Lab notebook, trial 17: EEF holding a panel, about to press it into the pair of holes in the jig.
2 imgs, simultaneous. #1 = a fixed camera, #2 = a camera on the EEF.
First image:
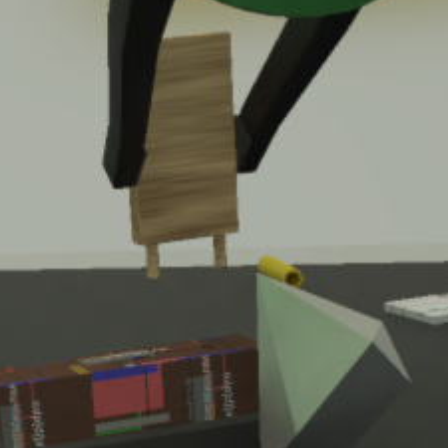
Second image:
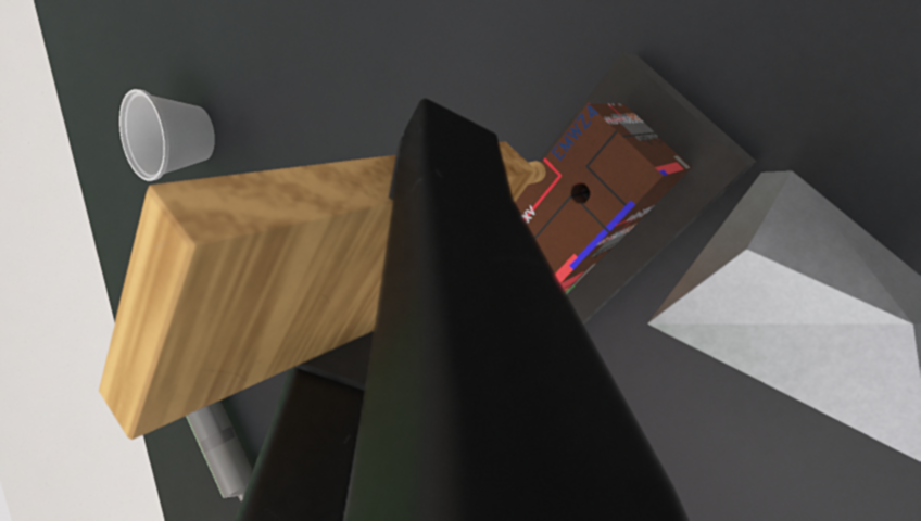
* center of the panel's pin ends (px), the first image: [187, 272]
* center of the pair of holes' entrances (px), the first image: [173, 352]
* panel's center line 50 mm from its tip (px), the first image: [179, 121]
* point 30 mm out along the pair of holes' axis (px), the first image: [167, 263]
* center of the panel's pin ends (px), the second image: [506, 215]
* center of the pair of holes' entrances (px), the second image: [549, 227]
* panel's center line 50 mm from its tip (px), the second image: [325, 271]
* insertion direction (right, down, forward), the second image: [0.60, -0.21, 0.78]
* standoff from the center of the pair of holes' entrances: 25.5 mm
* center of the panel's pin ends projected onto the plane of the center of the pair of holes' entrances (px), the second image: [561, 199]
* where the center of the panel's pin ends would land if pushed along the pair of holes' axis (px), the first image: [191, 347]

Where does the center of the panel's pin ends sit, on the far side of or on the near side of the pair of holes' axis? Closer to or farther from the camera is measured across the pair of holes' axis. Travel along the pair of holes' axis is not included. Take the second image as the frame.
near side

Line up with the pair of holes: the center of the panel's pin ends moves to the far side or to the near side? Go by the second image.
far side

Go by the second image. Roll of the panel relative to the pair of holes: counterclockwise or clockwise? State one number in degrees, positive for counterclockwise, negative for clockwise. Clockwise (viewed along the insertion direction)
2

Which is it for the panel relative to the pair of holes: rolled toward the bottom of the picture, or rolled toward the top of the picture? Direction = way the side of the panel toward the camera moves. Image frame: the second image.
up

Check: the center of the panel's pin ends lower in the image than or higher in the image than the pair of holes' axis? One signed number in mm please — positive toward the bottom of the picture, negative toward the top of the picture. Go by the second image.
-5.8

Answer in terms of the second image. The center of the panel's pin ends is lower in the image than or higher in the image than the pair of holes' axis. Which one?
higher
